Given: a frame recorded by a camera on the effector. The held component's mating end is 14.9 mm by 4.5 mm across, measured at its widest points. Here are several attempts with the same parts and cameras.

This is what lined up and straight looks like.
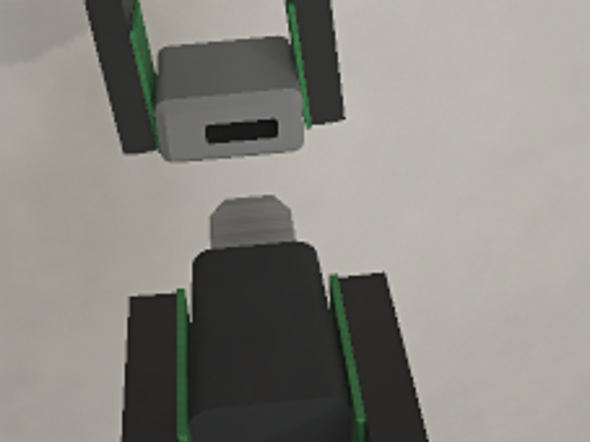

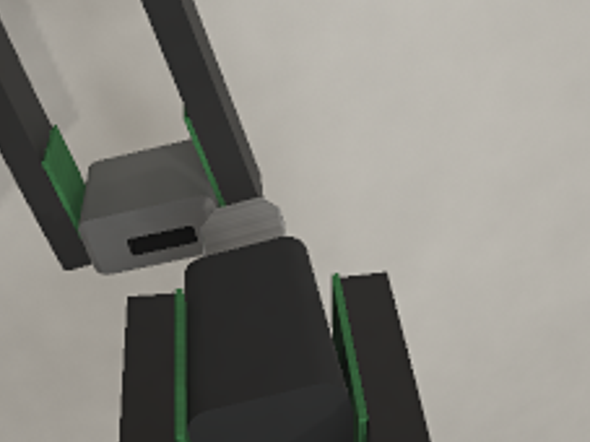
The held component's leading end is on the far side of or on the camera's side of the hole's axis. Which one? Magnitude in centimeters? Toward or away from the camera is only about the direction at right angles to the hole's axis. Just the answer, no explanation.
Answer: 2.23 cm to the camera's side
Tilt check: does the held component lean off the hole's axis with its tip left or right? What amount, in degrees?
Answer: 3° left
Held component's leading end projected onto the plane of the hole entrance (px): (236, 153)
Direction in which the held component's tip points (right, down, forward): [-0.08, -0.45, 0.89]

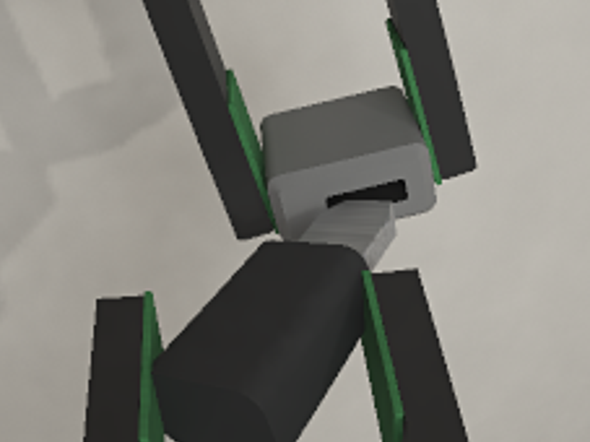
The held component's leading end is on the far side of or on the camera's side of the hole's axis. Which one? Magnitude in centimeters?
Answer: 0.00 cm
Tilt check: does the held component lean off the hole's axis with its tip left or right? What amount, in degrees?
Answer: 33° right
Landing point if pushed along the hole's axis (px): (367, 198)
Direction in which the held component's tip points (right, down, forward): [0.52, -0.46, 0.72]

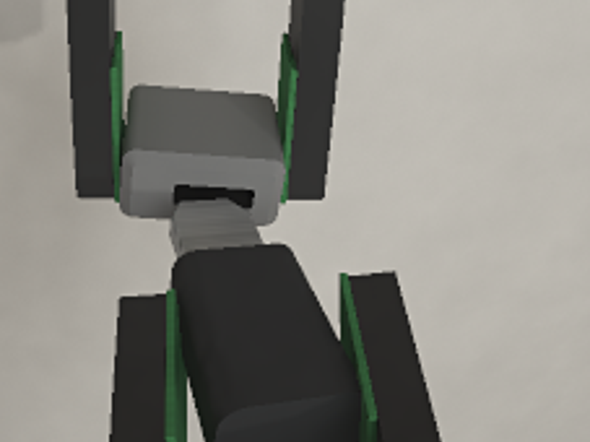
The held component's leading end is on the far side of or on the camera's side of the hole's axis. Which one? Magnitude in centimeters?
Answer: 0.03 cm to the camera's side
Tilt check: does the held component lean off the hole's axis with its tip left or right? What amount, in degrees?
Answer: 12° left
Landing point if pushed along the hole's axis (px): (203, 196)
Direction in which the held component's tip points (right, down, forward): [-0.25, -0.48, 0.84]

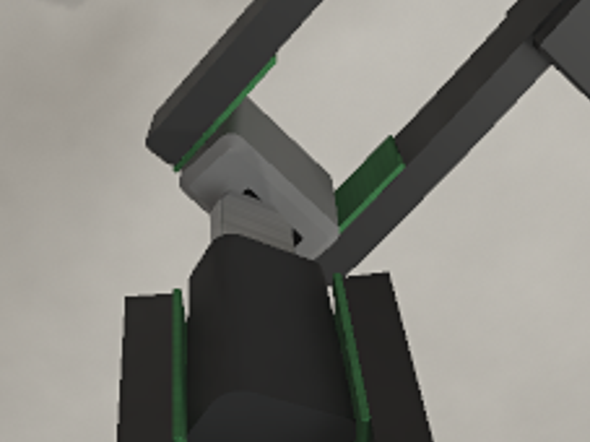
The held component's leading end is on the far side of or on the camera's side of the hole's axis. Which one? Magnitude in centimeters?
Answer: 0.42 cm to the camera's side
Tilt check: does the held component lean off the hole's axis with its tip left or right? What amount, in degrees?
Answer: 6° left
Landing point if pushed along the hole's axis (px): (249, 200)
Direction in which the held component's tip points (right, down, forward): [-0.04, -0.49, 0.87]

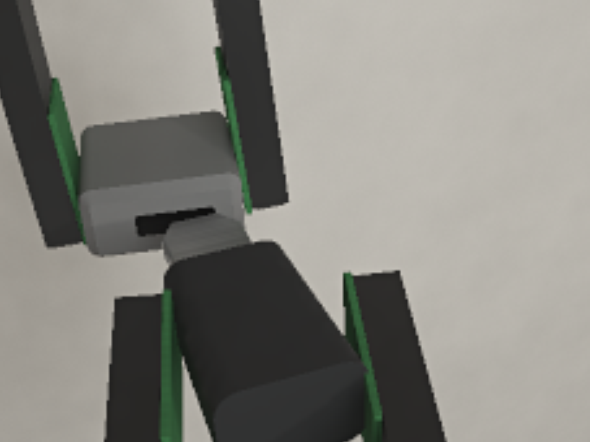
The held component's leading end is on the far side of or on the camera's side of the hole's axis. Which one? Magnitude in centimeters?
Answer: 0.05 cm to the far side
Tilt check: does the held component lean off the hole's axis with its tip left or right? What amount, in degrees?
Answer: 10° left
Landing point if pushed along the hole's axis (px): (194, 221)
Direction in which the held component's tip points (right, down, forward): [-0.28, -0.35, 0.89]

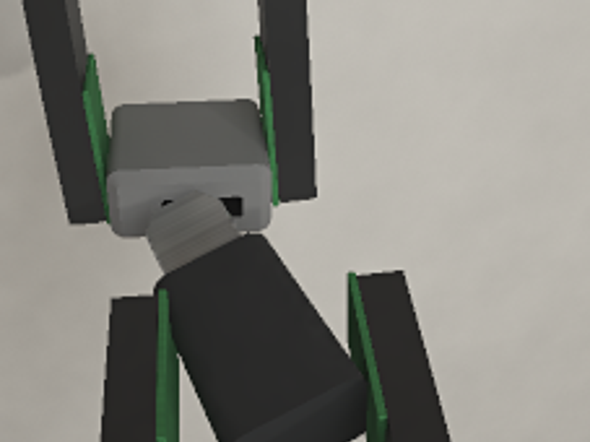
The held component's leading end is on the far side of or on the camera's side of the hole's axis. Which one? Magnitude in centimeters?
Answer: 0.23 cm to the camera's side
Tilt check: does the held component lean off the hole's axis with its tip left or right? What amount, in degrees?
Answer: 18° left
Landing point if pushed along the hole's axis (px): (175, 200)
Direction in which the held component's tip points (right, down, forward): [-0.37, -0.49, 0.79]

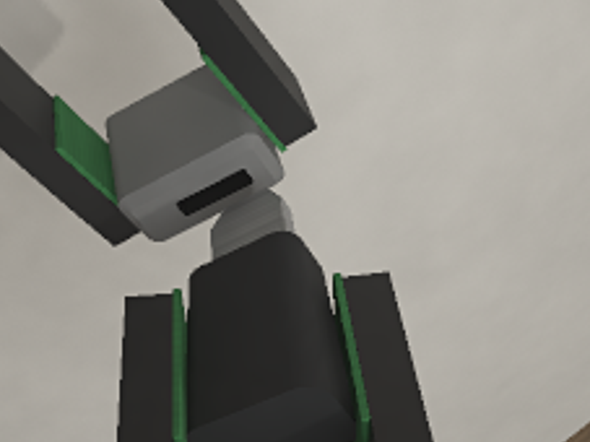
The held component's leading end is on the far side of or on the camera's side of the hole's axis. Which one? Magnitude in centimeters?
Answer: 0.05 cm to the camera's side
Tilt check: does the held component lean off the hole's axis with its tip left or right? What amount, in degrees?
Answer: 7° right
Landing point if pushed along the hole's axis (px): (242, 182)
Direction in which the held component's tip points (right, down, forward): [-0.04, -0.49, 0.87]
